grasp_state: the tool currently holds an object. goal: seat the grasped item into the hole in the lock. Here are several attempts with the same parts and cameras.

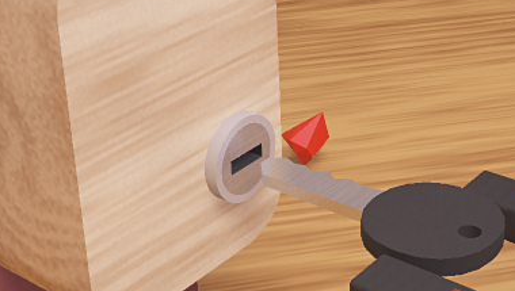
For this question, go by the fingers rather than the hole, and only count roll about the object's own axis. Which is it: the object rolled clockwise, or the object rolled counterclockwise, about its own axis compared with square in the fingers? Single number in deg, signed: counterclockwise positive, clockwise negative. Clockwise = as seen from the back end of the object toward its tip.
0
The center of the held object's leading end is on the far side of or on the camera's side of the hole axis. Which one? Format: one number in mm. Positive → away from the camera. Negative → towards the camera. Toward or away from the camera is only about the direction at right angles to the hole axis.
0.0
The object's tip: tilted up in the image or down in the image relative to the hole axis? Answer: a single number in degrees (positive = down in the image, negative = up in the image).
0
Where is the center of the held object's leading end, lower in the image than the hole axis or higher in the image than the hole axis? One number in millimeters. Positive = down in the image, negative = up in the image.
0.0
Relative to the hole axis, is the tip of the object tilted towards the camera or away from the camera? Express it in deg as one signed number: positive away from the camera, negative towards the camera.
0
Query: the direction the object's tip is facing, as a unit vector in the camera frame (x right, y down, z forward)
[-0.78, -0.22, 0.58]

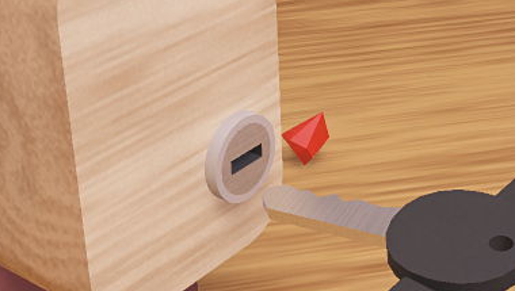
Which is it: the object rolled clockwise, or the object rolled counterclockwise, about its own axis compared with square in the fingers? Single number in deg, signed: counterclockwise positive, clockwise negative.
0
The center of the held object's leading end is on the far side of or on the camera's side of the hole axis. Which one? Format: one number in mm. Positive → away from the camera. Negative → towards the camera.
-7.0
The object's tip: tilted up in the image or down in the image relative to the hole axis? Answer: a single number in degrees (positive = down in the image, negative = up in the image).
+7
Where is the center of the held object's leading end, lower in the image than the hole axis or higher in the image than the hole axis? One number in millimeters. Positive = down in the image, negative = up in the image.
+5.3
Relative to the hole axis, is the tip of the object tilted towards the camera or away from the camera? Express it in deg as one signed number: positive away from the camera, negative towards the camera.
-7
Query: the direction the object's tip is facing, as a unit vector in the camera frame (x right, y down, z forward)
[-0.87, -0.14, 0.47]
